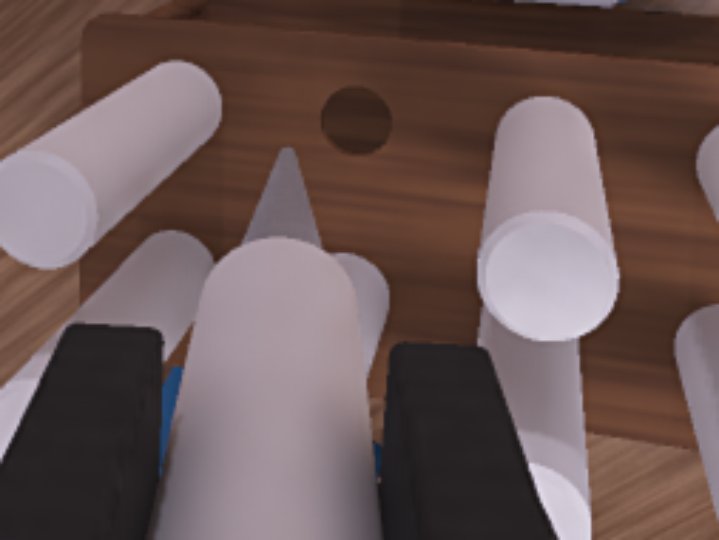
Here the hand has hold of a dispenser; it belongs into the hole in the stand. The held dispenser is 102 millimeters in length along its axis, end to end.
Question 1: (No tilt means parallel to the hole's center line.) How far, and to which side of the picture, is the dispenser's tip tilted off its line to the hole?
12.4° to the left
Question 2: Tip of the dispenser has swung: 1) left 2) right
1
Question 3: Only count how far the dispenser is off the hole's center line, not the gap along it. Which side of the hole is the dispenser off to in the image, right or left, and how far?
Left, 5.4 mm
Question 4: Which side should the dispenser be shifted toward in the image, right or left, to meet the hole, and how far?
Right, 5.4 mm
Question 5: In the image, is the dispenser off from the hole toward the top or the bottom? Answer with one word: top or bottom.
top
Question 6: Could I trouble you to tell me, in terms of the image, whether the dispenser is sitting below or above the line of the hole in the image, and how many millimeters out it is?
Above, 2.0 mm
